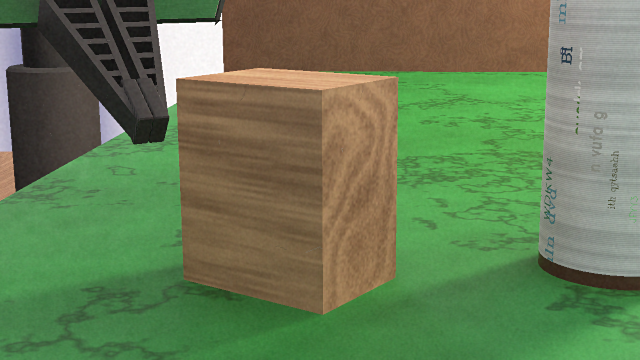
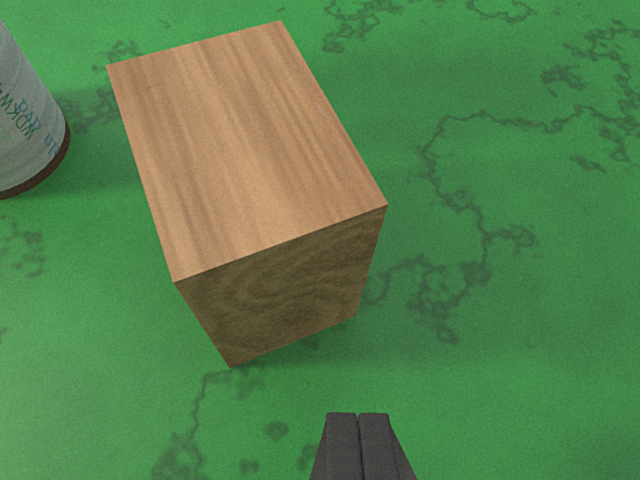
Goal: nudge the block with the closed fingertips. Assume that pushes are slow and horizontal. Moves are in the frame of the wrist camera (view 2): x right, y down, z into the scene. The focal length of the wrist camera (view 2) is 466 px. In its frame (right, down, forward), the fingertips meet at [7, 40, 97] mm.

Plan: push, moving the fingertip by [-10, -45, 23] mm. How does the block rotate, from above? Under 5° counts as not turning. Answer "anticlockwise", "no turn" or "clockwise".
anticlockwise

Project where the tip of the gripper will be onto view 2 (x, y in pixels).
[308, 224]

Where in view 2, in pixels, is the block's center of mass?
[252, 212]

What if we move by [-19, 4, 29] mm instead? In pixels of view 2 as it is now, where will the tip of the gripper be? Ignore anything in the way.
[276, 405]

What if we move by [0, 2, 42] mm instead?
[344, 382]

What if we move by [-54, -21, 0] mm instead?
[93, 332]
